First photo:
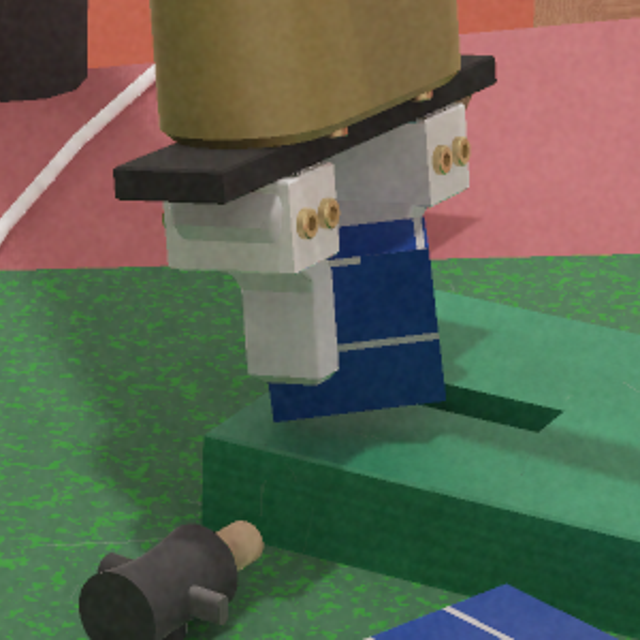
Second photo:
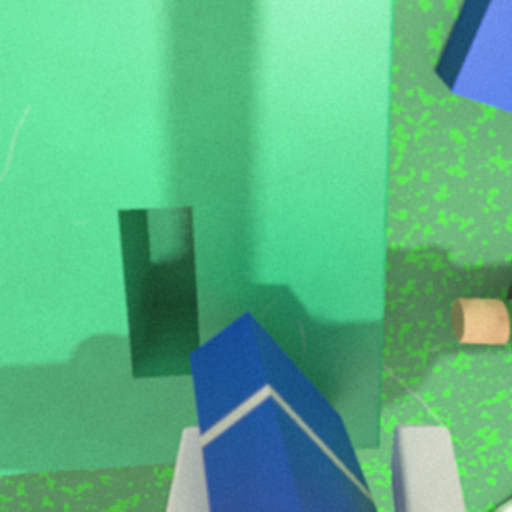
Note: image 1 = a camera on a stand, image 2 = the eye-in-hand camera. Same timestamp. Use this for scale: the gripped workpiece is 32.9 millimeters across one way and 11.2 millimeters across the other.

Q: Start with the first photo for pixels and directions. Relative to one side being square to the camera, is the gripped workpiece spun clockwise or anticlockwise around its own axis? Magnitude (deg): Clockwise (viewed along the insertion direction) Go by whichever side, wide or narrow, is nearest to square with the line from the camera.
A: 1 degree clockwise
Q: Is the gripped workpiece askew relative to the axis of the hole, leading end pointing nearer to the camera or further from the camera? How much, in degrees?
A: 12 degrees further
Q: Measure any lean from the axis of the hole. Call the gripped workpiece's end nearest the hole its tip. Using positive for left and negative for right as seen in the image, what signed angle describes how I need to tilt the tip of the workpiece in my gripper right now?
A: 8°
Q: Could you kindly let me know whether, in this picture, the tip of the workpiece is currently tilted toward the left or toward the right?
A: The tip is tilted toward the right.
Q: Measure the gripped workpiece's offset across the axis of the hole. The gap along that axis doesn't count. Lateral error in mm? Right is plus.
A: -22.0 mm
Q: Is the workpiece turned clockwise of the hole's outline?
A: No.
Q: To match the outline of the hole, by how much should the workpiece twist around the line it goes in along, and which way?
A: Clockwise, 31°.
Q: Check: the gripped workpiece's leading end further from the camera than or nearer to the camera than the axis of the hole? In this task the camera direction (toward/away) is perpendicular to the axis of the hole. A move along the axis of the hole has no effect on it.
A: Nearer
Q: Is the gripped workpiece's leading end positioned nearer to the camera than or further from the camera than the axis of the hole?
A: Nearer
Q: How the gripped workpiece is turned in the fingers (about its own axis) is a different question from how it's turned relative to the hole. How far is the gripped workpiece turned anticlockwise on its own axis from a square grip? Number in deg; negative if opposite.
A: 30
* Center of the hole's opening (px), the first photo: (472, 403)
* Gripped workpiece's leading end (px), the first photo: (358, 395)
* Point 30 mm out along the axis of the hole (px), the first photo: (479, 259)
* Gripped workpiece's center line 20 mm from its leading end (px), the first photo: (347, 307)
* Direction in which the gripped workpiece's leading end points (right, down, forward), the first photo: [0.07, 0.86, 0.51]
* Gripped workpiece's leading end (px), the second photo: (270, 387)
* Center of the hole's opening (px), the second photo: (161, 295)
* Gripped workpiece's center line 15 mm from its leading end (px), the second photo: (294, 473)
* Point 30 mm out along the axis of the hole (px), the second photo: (112, 472)
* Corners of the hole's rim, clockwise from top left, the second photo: (117, 209), (192, 206), (201, 374), (132, 378)
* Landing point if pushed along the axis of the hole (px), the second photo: (270, 363)
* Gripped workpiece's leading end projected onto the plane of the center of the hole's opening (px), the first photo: (357, 419)
